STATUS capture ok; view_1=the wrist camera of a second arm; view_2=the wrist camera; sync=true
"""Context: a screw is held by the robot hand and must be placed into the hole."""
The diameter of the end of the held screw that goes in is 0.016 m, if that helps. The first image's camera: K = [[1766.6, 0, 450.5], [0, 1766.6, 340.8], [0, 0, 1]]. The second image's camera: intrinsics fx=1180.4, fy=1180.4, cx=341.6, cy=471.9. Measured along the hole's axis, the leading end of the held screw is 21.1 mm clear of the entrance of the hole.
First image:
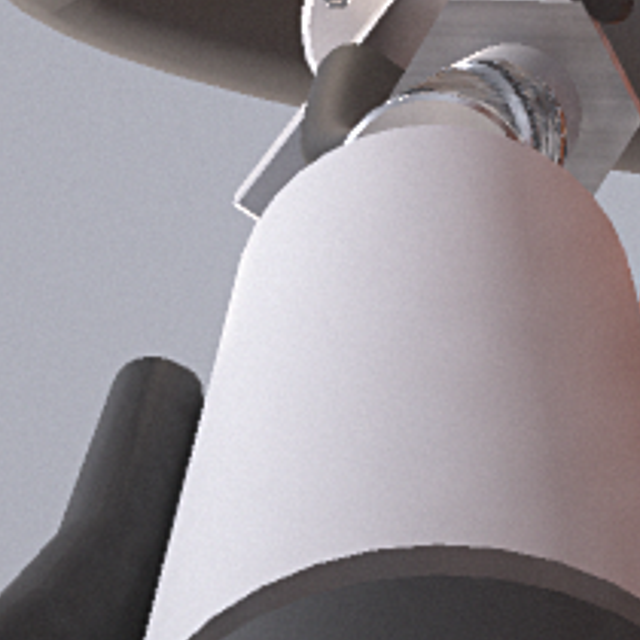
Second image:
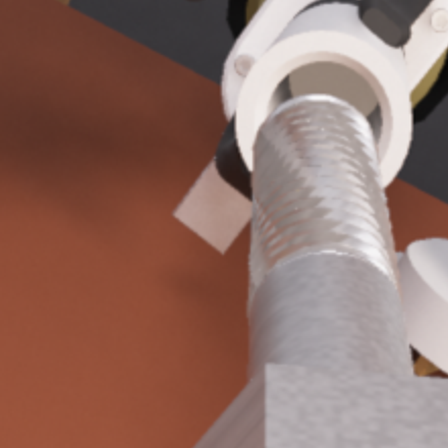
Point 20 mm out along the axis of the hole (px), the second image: (315,151)
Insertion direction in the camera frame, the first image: [0.01, 0.42, -0.91]
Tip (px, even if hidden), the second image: (315,151)
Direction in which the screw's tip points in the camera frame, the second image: [-0.05, -0.63, 0.77]
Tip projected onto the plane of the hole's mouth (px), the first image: (433,315)
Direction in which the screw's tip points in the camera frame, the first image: [-0.12, 0.22, -0.97]
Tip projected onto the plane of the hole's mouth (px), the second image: (323,123)
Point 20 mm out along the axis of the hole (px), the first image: (433,205)

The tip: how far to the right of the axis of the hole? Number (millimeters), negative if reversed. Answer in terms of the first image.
-0.1
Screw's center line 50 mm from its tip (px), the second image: (330,378)

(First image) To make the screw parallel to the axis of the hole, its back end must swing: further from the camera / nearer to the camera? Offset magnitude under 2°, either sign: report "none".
Nearer
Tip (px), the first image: (432,199)
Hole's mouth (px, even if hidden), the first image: (434,316)

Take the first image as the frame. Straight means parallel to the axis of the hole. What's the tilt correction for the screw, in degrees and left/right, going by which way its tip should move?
8° right

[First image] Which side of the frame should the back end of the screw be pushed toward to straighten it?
Left
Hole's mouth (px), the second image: (323,124)
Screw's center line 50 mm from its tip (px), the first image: (496,130)
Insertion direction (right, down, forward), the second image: [0.04, -0.44, 0.90]
